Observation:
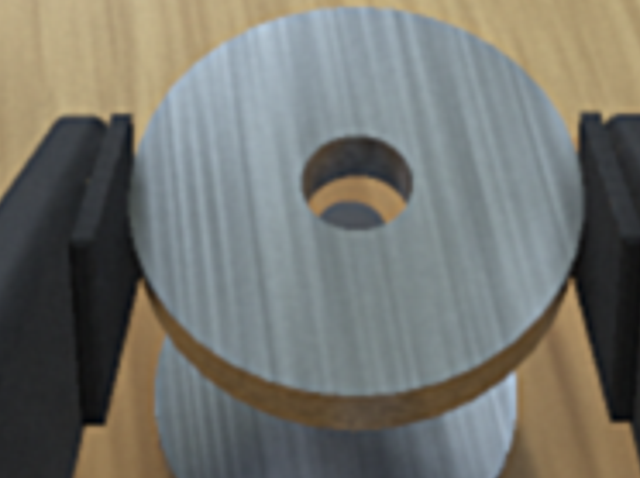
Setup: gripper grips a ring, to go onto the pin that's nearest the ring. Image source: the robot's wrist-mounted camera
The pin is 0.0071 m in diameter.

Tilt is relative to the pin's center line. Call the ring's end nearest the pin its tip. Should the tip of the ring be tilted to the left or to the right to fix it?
The tip should be tilted to the left.
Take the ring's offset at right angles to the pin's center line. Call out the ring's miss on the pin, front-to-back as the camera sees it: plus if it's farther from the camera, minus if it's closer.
-0.8 mm
